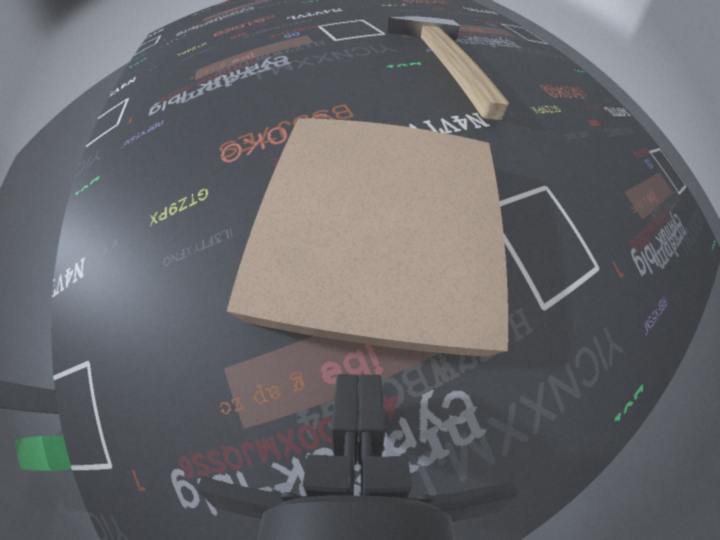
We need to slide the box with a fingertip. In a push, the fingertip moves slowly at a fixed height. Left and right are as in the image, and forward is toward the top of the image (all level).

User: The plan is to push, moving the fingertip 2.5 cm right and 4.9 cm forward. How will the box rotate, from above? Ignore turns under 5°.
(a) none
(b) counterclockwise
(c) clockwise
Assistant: b

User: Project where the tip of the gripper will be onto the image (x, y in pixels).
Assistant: [411, 289]

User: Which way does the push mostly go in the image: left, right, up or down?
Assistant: up

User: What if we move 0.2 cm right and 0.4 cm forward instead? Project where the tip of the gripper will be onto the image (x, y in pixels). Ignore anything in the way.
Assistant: [364, 386]

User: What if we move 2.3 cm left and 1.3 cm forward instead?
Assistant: [308, 365]

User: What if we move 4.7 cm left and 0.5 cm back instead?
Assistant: [254, 401]
